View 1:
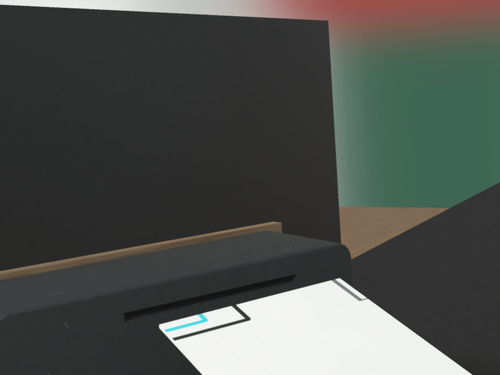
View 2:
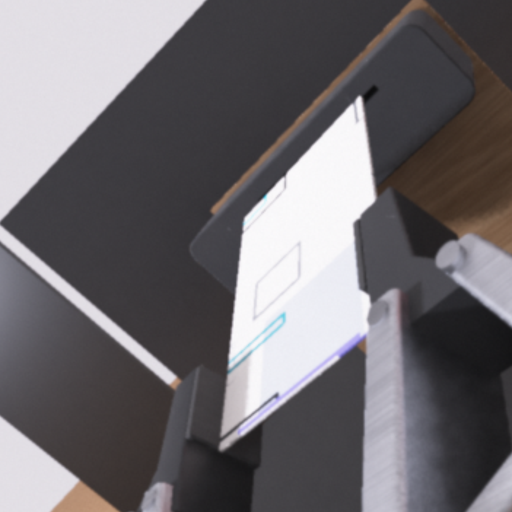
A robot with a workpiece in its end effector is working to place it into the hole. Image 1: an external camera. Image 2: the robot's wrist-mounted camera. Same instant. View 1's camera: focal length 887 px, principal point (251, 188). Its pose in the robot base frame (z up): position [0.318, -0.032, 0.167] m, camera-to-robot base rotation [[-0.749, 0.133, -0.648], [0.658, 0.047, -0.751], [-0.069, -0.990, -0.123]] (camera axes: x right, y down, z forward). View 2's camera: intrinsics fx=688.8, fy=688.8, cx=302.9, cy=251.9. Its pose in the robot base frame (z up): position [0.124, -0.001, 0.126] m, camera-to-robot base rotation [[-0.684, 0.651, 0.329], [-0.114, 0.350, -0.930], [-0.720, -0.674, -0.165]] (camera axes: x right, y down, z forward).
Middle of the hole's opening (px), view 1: (216, 296)
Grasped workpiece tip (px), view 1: (254, 301)
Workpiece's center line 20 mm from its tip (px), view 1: (298, 339)
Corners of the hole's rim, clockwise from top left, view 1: (124, 313), (296, 273), (297, 282), (124, 322)
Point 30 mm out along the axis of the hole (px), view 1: (281, 316)
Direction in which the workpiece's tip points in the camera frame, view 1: [-0.52, -0.36, 0.77]
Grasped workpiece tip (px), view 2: (299, 161)
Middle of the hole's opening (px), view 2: (315, 148)
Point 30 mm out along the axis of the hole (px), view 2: (296, 179)
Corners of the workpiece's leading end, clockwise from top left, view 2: (356, 99), (358, 101), (249, 216), (247, 215)
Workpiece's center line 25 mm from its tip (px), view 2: (299, 211)
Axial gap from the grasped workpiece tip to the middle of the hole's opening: 18.4 mm
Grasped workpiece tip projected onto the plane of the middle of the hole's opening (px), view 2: (311, 144)
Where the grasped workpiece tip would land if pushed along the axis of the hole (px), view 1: (216, 289)
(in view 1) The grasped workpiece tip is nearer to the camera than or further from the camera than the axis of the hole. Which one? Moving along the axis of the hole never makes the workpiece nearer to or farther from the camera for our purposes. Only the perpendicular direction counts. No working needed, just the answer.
Nearer
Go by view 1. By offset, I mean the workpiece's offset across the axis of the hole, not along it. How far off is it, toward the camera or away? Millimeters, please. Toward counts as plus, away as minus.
+0.7 mm
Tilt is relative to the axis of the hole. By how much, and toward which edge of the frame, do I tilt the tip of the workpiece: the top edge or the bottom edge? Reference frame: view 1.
17° toward the bottom edge
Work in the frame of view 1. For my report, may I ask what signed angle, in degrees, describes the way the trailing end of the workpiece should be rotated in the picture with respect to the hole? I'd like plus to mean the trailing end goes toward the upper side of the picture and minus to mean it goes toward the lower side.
+17°
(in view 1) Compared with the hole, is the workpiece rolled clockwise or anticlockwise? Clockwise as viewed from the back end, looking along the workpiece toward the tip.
Anticlockwise
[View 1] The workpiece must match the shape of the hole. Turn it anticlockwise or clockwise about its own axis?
Clockwise
